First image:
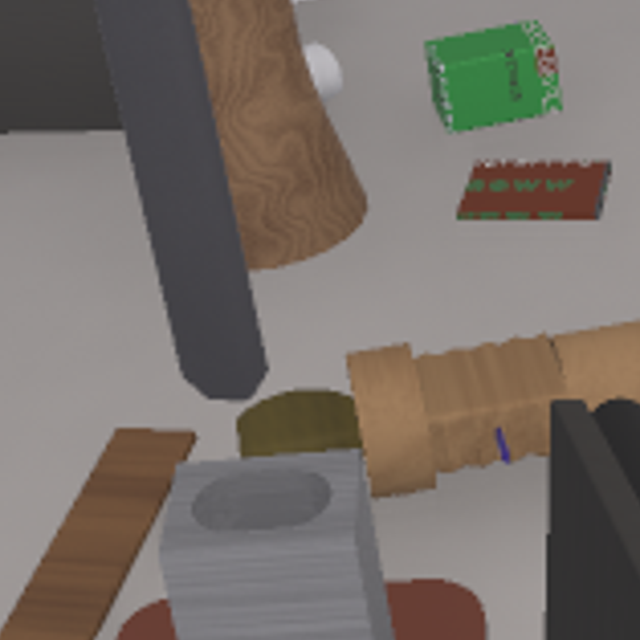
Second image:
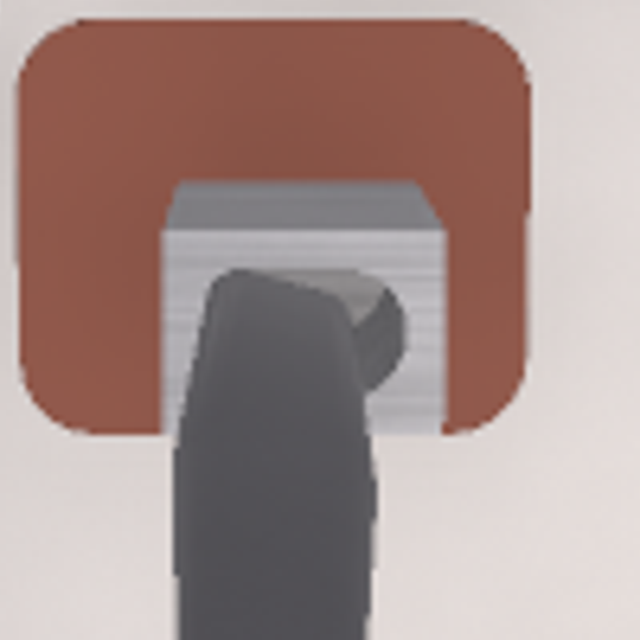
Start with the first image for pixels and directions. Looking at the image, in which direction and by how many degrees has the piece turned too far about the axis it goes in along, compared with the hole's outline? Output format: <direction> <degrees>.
clockwise 15
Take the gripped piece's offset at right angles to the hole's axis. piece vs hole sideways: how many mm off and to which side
1 mm, left
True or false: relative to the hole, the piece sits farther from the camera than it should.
True
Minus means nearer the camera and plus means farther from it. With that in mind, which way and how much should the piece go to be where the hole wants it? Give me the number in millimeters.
-6 mm
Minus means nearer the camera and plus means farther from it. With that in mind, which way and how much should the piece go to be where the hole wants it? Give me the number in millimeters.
-6 mm
